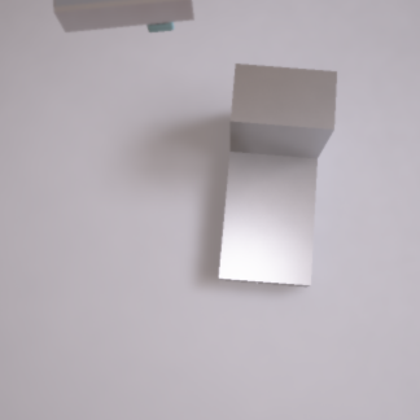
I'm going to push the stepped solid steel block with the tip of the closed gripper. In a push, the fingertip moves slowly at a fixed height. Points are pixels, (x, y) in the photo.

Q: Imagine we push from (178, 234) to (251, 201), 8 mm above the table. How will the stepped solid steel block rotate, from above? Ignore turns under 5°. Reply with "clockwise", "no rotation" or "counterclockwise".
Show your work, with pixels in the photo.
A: In the photo, it goes mostly right.
The center of mass is at (274, 157). Projected to the push's height, it's at (272, 164).
The push's line passes below the center of mass.
Pushing right, below the center of mass, turns it counterclockwise.
Answer: counterclockwise
